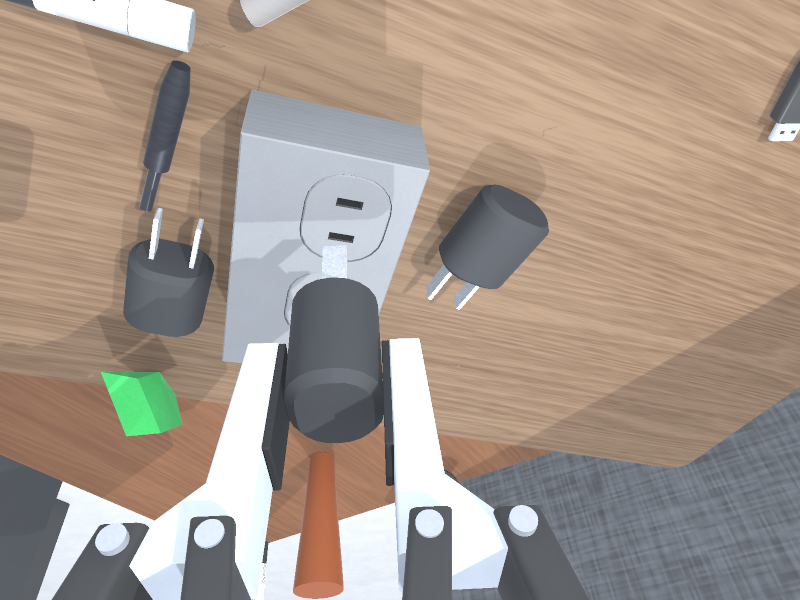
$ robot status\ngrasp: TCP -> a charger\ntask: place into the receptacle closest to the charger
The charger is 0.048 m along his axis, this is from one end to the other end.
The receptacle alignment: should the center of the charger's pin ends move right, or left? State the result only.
right

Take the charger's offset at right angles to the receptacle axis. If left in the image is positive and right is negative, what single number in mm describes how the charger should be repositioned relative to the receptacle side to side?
-2.3 mm

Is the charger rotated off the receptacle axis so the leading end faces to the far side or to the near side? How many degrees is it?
0°

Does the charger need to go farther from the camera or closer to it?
Closer to the camera, by 0.9 mm.

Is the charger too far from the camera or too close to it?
Too far from the camera, by 0.9 mm.

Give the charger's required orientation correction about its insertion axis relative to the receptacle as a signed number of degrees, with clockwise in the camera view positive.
15°
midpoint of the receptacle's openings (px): (345, 221)
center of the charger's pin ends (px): (336, 264)
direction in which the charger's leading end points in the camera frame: [-0.07, -0.71, 0.70]
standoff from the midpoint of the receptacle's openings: 18.4 mm
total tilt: 0°
